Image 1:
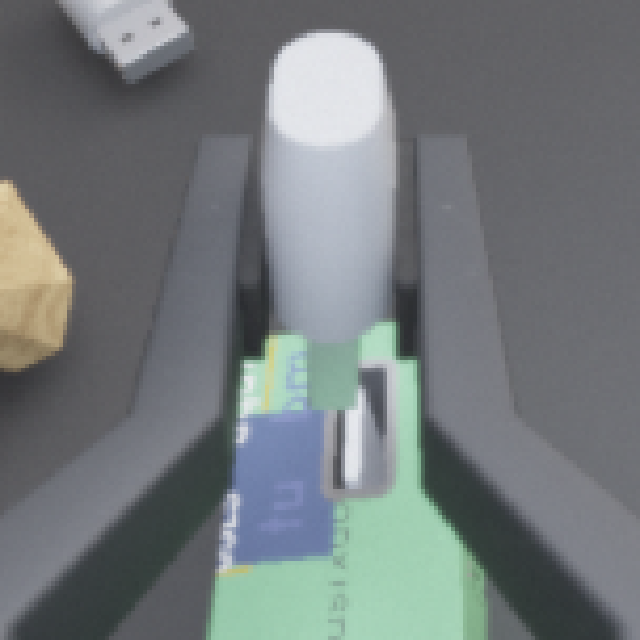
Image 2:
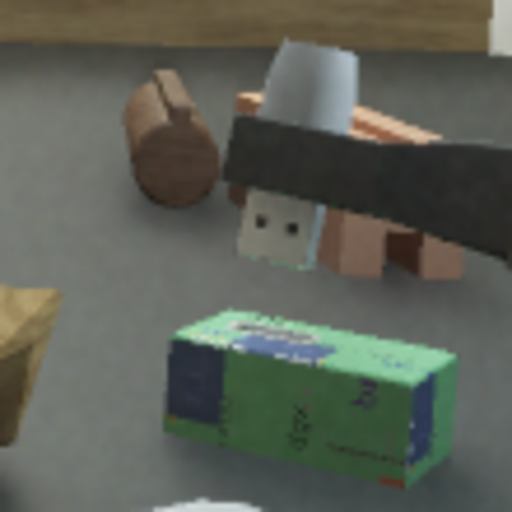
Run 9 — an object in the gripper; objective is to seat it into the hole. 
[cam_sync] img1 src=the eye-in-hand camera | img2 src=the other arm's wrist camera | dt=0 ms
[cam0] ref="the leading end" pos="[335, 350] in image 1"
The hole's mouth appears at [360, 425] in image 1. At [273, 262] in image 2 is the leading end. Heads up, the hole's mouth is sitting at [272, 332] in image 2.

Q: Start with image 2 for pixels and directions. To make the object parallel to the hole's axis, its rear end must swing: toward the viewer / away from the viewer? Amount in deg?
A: toward, 10°
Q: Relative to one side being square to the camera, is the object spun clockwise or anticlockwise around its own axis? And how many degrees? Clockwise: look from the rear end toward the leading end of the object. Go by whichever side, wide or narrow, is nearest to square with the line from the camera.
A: Unclear from this view: somewhere between 40° clockwise and 10° clockwise. I'd look again from closer, or from another side.
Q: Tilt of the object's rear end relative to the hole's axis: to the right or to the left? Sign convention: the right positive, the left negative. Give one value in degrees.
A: 8
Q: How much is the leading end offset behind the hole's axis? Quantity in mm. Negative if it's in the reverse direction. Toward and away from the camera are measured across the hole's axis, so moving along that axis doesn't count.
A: 0.1
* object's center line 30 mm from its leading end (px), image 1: [328, 129]
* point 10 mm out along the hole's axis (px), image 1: [338, 361]
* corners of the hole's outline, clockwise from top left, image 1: [338, 371], [387, 365], [385, 485], [331, 491]
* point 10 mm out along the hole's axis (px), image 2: [277, 268]
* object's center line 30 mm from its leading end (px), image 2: [313, 77]
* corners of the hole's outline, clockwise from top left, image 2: [230, 327], [243, 322], [315, 336], [303, 342]
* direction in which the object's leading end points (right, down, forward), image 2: [-0.22, 0.95, -0.21]
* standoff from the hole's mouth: 10.8 mm
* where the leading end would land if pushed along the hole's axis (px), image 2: [268, 331]
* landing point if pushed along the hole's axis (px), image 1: [359, 419]
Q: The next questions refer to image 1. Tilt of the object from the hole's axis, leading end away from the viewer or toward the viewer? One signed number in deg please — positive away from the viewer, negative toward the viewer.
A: 7
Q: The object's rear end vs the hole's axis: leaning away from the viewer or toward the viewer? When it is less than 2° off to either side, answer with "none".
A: toward
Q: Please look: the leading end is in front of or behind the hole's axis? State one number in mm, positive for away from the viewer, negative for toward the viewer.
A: 0.7
